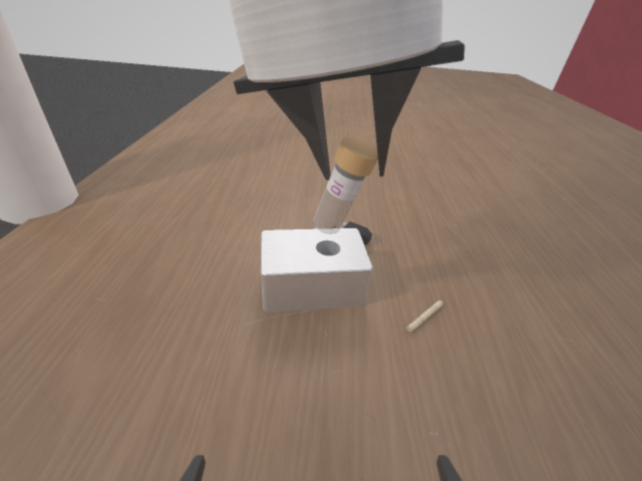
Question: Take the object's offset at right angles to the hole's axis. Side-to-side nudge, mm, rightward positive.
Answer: 2.9 mm
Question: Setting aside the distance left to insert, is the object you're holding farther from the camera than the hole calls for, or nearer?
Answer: Nearer
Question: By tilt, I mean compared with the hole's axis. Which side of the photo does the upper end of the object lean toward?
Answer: The right.
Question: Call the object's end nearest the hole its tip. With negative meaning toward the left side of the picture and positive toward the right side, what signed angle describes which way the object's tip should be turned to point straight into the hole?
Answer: +15.0°
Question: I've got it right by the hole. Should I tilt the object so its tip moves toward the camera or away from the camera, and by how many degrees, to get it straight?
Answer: Tip toward the camera, 3.5°
